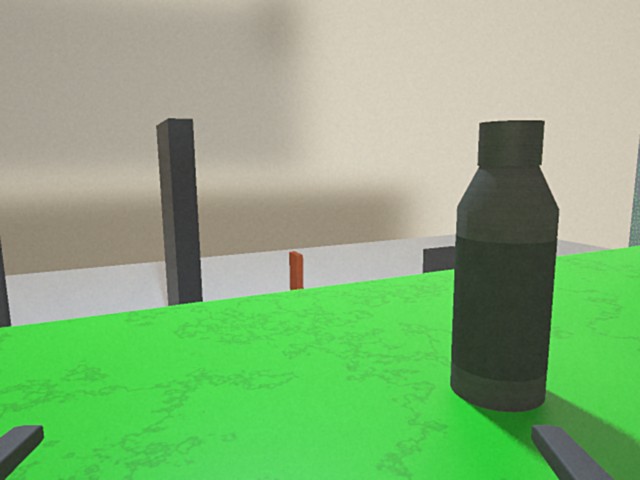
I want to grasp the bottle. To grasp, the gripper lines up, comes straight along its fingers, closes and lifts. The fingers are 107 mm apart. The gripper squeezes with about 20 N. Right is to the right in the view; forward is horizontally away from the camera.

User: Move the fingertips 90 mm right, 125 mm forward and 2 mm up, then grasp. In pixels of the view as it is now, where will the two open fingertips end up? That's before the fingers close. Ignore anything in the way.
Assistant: [380, 277] and [607, 276]

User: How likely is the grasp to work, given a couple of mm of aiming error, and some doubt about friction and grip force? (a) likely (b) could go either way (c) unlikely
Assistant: a
